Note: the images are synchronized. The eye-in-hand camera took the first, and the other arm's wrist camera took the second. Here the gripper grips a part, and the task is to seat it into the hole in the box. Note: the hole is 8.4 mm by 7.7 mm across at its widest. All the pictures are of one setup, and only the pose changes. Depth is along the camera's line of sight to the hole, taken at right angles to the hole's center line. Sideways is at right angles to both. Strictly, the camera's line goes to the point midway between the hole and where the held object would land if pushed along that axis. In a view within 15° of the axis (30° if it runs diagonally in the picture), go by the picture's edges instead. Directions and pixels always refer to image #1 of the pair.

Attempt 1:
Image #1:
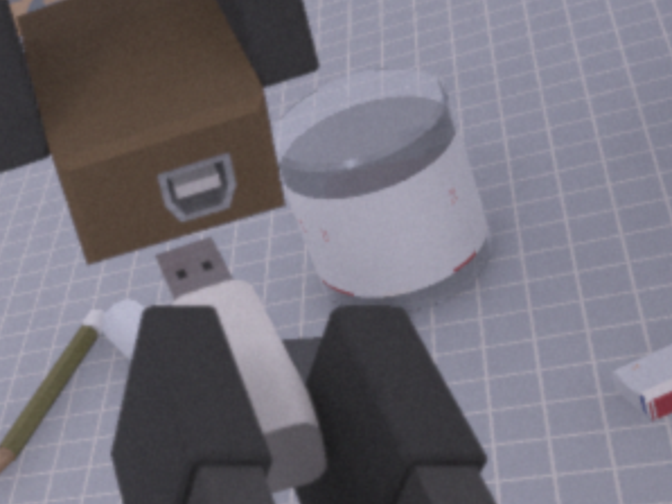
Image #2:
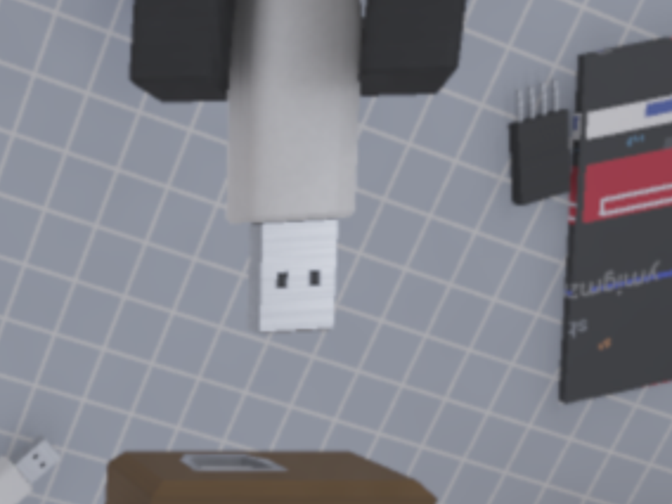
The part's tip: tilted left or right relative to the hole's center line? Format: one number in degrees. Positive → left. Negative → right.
3.2
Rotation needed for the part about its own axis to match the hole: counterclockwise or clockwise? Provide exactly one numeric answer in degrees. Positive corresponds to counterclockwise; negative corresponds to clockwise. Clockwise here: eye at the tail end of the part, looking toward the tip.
0.4
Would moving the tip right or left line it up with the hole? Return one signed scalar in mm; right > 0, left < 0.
5
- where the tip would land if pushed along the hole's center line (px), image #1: (164, 201)
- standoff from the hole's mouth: 15 mm

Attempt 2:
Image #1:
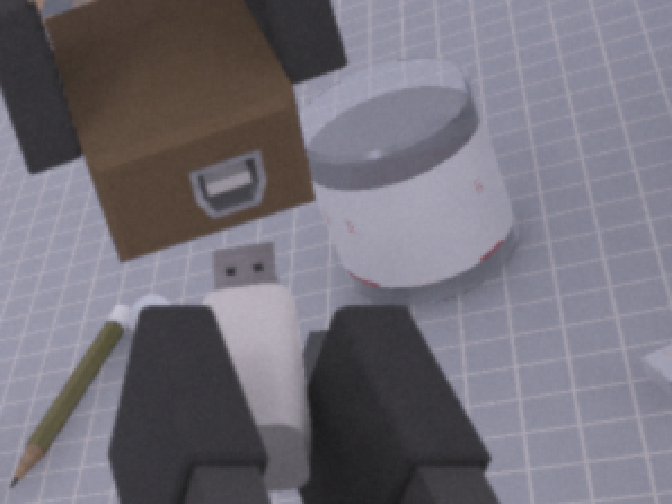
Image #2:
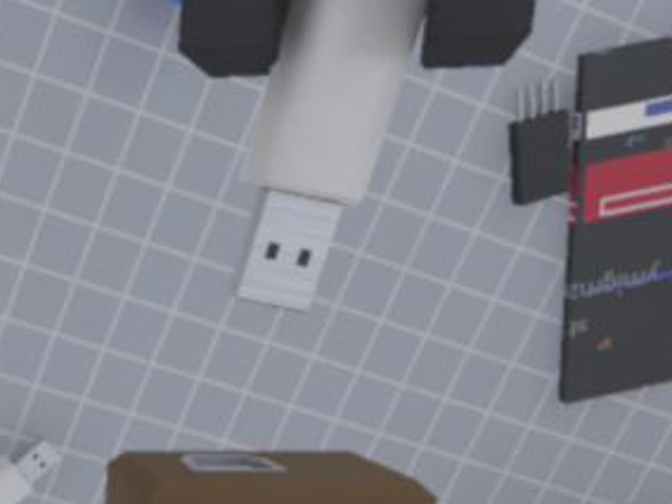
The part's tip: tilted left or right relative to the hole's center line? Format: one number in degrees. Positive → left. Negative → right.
-10.7
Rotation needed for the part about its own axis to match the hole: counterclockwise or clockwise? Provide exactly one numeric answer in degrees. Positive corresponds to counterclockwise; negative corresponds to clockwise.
3.1
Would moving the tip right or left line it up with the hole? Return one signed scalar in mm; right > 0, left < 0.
2
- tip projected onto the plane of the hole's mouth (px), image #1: (214, 191)
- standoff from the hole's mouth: 18 mm
